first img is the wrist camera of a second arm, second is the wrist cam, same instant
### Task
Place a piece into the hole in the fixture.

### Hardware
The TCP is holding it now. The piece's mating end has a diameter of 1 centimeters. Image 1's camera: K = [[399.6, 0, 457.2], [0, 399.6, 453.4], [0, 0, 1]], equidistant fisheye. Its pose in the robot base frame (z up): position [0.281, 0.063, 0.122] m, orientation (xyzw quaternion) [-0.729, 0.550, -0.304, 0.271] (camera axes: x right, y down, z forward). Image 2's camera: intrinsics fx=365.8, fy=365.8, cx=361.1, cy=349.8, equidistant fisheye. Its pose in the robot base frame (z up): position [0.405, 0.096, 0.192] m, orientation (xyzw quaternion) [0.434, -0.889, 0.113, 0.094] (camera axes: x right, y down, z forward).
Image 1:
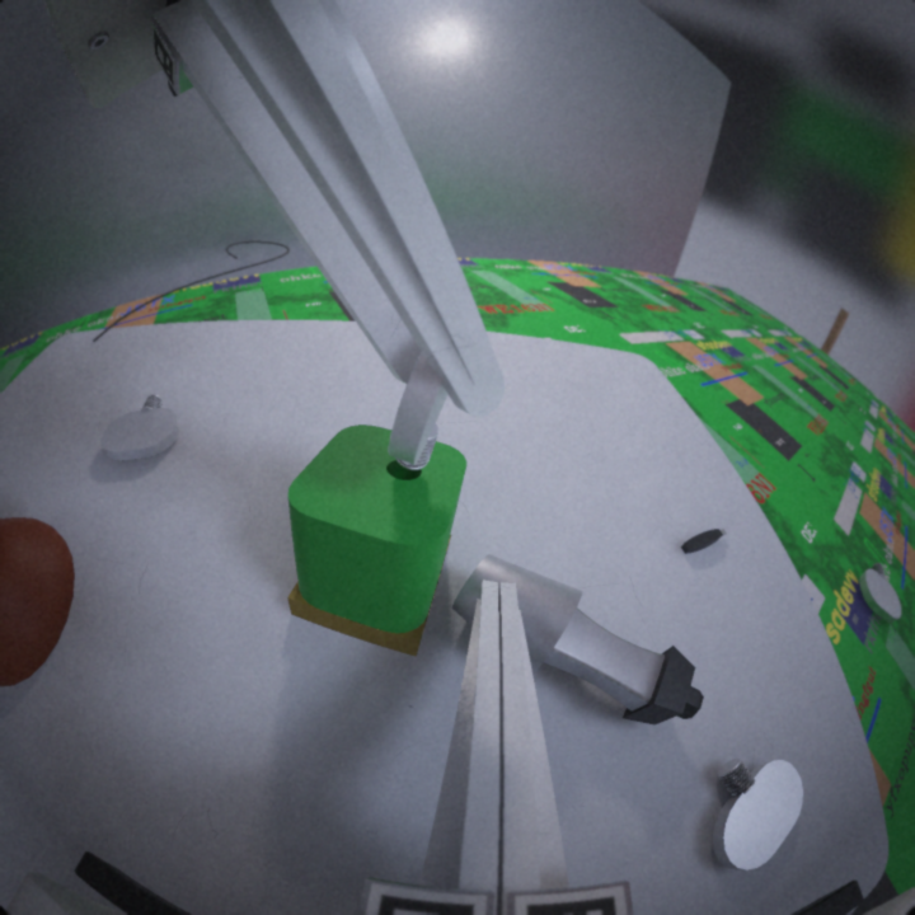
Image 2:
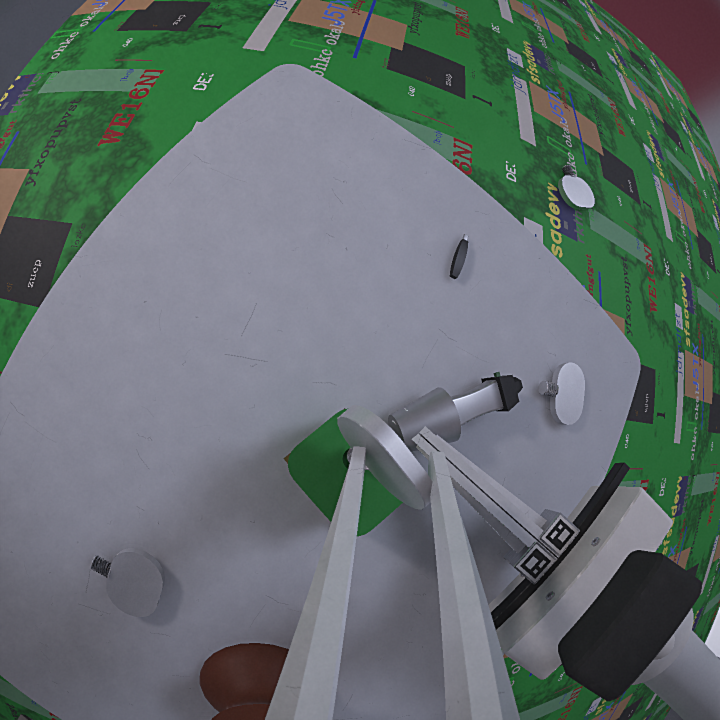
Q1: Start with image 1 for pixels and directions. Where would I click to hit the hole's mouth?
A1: (404,469)
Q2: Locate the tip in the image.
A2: (411,457)
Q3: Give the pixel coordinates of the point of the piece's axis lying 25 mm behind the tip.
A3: (434,386)
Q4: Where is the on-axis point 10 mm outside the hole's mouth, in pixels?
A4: (408,439)
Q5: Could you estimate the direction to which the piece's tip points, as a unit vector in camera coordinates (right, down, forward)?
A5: [-0.29, 0.69, 0.67]
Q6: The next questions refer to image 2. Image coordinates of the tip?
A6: (357,455)
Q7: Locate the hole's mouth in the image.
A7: (354,459)
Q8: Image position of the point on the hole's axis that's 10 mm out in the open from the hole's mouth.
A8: (357,459)
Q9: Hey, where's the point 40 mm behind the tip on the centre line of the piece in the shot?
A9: (403,462)
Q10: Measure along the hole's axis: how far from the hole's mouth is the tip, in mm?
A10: 4.3 mm
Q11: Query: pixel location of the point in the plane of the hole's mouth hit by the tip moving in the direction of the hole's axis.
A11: (356,455)
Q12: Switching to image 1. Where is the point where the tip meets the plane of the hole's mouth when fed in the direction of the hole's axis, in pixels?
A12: (409,469)
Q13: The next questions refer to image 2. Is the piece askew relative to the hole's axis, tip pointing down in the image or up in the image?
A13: Up
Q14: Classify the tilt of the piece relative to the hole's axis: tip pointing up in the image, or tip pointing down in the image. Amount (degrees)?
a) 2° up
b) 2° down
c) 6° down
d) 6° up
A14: a
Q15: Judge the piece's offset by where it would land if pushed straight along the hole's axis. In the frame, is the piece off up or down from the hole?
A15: up
